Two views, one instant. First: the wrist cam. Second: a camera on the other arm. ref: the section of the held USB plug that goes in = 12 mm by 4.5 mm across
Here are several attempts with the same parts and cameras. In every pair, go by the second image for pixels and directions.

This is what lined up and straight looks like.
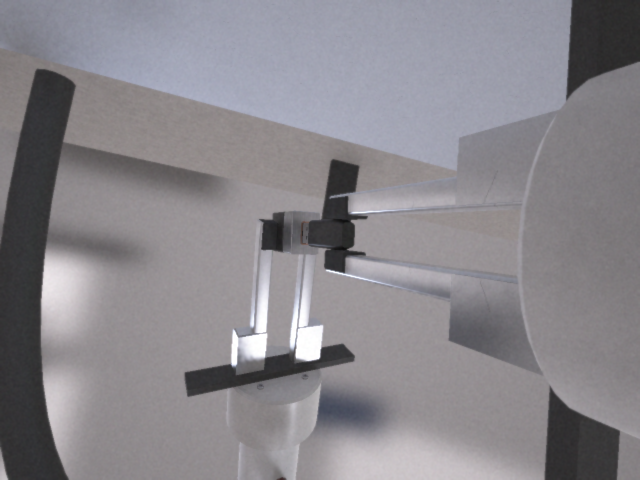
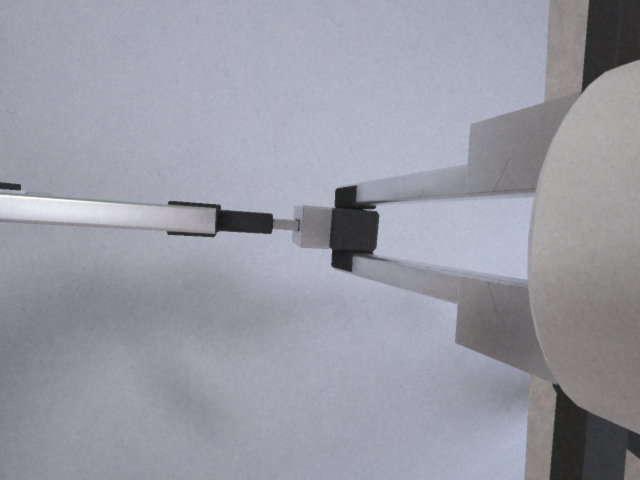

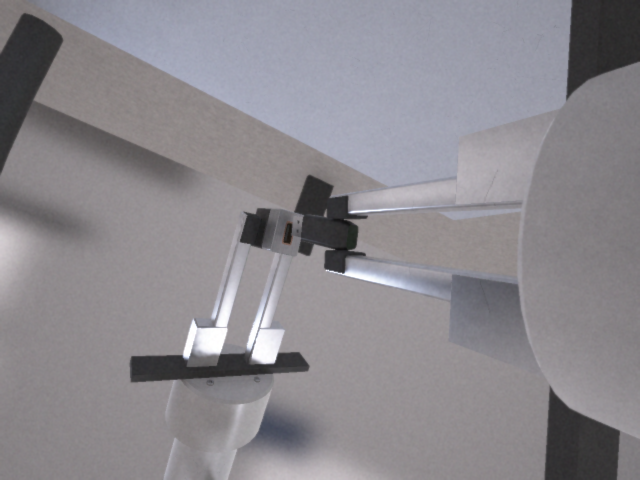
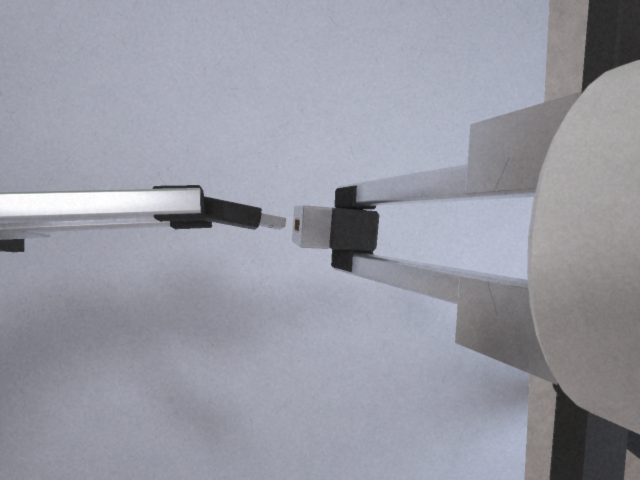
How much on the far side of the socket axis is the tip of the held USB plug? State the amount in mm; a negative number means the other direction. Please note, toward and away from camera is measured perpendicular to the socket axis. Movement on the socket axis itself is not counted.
5.1
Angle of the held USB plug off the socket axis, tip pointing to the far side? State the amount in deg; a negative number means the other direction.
2
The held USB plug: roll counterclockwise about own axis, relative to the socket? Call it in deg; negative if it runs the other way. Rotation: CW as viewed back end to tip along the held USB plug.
11
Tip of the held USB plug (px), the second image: [283, 224]
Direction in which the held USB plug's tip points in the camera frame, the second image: [0.94, 0.18, 0.28]

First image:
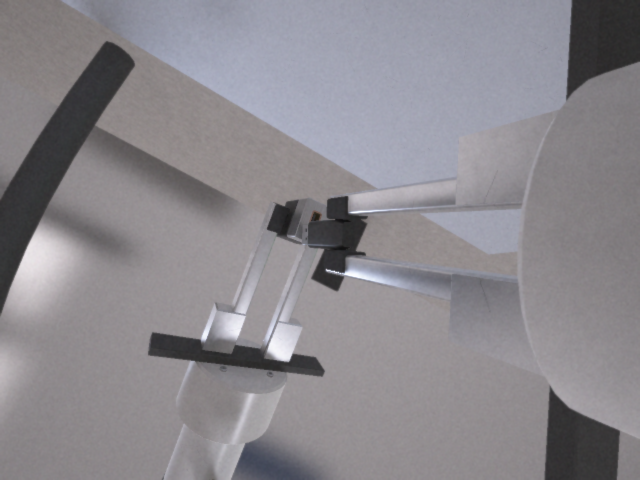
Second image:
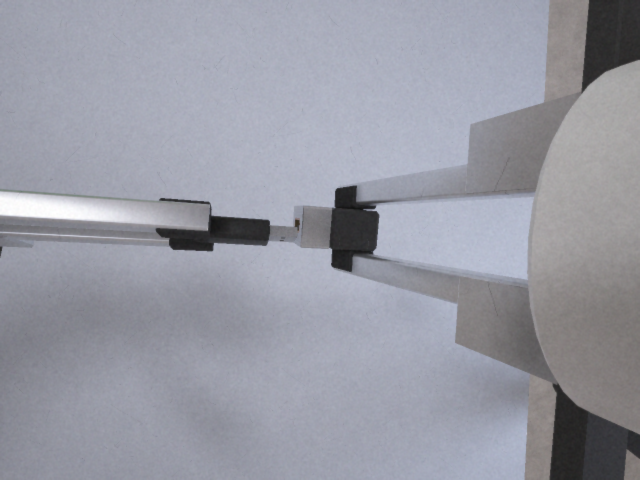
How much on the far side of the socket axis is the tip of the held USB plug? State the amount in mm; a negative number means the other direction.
-9.4
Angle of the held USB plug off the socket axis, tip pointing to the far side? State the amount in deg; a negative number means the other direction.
-2
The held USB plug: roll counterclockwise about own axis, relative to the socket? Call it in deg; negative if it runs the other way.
18
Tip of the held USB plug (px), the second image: [295, 235]
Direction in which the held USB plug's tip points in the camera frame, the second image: [0.98, 0.06, 0.21]

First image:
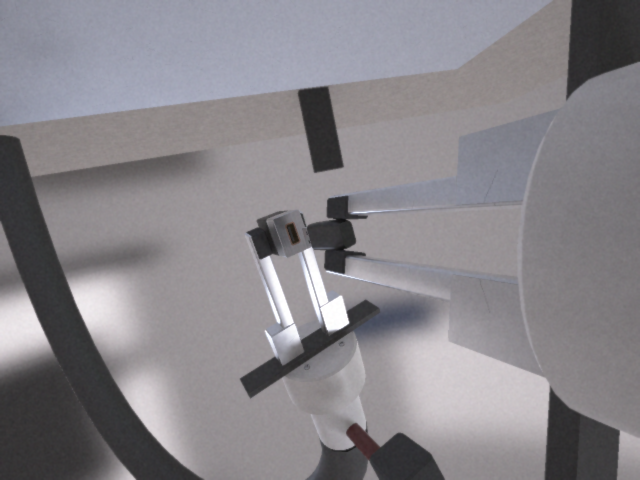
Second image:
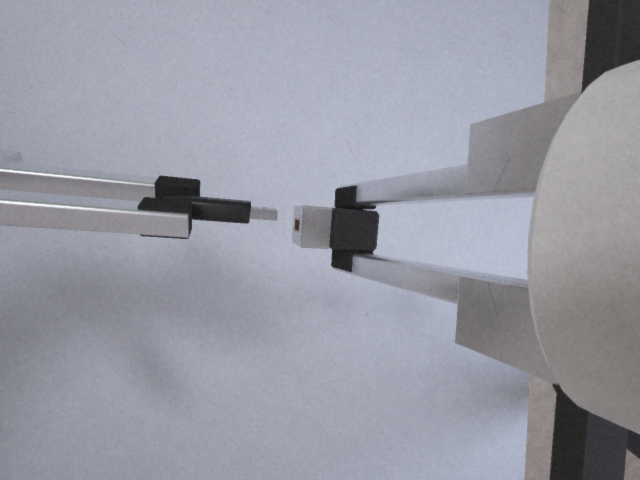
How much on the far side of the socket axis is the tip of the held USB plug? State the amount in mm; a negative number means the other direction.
-3.6
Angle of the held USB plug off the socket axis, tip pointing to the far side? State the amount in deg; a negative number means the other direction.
-4
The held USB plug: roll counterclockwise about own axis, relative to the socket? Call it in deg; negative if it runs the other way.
-5
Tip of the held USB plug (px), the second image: [276, 214]
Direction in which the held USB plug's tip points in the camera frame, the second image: [0.98, 0.07, 0.18]

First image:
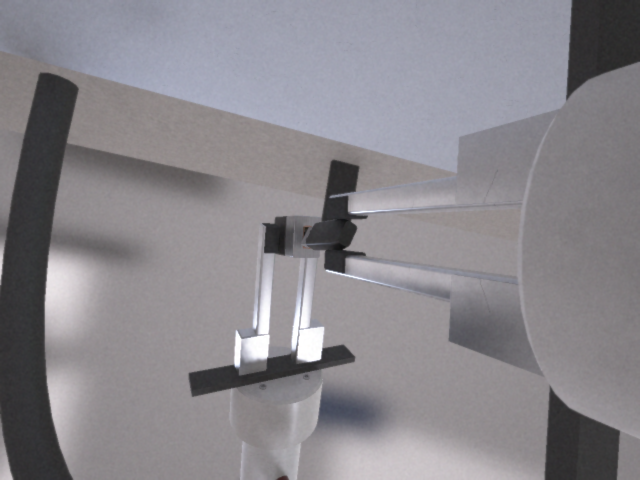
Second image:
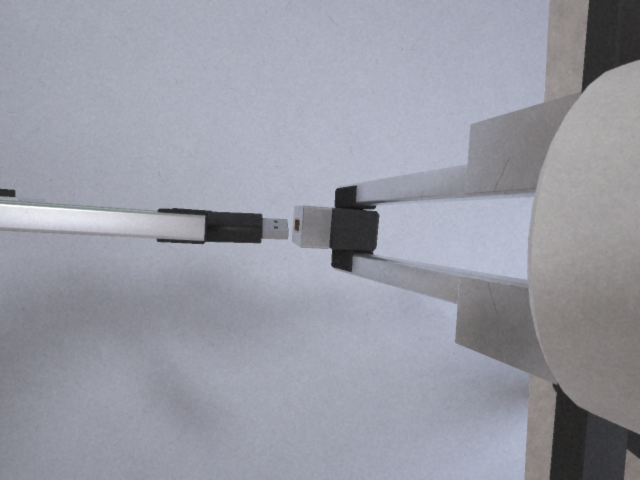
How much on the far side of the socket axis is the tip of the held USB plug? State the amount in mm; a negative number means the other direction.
0.1
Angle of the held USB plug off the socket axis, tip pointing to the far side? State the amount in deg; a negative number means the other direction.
-4
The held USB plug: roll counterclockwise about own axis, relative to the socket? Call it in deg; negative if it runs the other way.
-27
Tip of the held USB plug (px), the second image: [287, 229]
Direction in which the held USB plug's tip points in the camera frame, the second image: [0.98, 0.03, 0.17]
